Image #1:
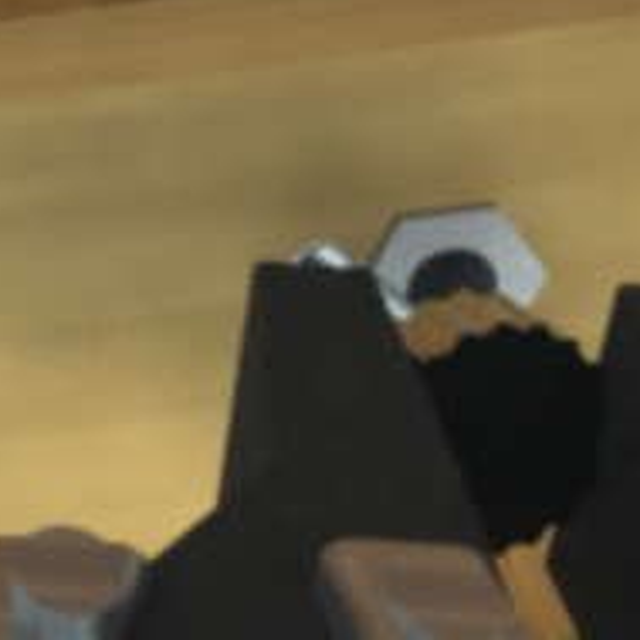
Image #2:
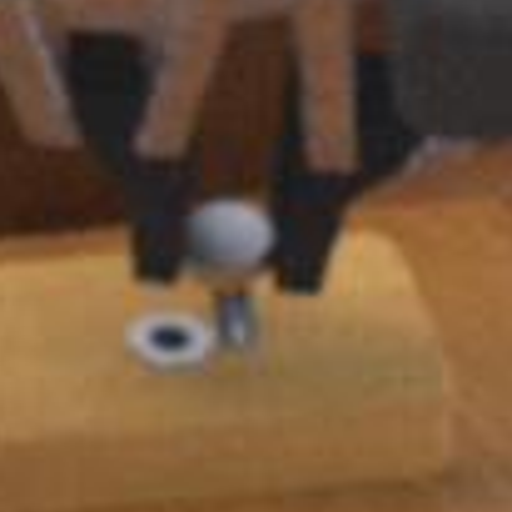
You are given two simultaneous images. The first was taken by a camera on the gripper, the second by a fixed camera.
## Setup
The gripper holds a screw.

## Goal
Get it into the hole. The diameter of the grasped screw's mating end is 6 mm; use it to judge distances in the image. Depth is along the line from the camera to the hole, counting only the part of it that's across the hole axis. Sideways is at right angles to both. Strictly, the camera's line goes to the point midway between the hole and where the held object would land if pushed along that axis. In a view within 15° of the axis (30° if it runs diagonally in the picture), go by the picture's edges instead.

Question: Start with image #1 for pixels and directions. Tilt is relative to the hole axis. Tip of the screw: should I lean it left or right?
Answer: Right.
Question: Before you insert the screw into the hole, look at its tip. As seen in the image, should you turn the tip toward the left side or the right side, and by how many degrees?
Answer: The right side, 12.9 degrees
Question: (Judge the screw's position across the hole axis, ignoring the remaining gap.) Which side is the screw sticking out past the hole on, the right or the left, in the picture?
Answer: left
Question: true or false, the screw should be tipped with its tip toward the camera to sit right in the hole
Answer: true
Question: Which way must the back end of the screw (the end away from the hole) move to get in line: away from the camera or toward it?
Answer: Away from the camera
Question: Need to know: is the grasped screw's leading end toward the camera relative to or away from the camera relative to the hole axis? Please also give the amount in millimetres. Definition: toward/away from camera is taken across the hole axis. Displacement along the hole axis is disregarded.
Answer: 6.4 mm toward
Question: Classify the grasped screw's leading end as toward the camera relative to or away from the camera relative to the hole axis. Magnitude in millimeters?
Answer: 6.4 mm toward
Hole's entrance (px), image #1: [452, 288]
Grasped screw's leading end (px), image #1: [318, 280]
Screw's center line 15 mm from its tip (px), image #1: [436, 384]
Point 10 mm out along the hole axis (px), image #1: [513, 377]
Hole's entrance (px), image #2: [169, 338]
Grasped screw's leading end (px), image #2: [237, 338]
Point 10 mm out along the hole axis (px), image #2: [172, 283]
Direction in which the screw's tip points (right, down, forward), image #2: [0.10, 0.71, 0.70]
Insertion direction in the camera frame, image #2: [-0.05, 0.82, 0.56]
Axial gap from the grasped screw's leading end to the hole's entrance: 0.8 mm
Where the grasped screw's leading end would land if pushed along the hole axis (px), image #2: [237, 342]
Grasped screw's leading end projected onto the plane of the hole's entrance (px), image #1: [315, 274]
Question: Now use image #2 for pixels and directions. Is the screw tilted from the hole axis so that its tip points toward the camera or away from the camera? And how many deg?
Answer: 10.3° away
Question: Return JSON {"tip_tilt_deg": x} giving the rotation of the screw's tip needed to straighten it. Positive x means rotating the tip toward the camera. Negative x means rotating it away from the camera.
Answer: {"tip_tilt_deg": 10.3}
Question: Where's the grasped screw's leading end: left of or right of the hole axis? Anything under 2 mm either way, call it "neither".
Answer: Right
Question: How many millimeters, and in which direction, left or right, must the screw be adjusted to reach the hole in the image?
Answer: 10.1 mm, left
